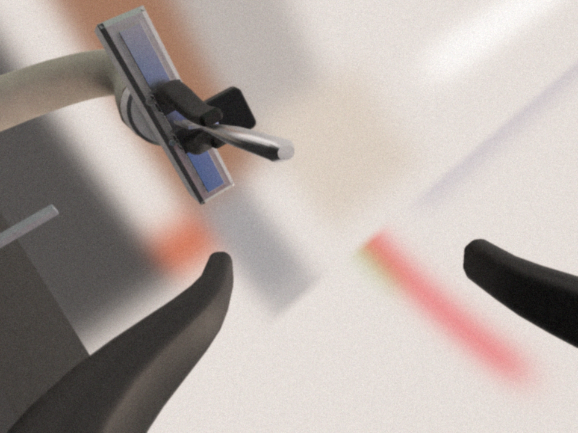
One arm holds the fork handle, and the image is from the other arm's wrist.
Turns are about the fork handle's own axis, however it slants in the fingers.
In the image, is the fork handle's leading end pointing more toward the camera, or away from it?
toward
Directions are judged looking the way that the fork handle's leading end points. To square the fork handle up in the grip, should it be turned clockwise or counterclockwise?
clockwise
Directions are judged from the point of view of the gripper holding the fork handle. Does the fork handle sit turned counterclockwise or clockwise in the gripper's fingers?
counterclockwise
